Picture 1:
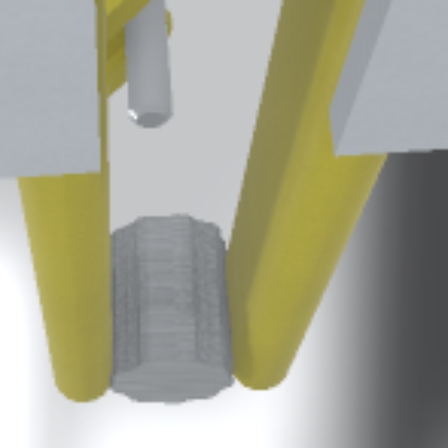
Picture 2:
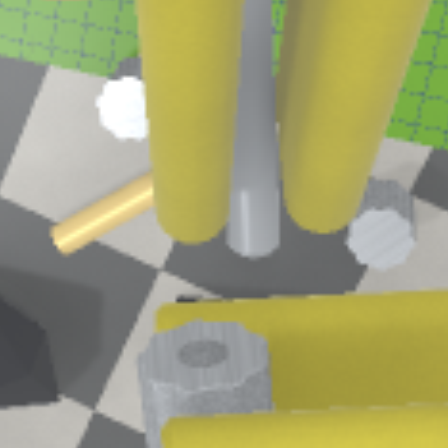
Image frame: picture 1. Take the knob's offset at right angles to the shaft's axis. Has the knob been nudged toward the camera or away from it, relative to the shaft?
Away from it
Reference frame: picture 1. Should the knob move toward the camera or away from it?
toward
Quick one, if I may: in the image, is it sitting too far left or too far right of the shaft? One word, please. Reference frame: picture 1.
right
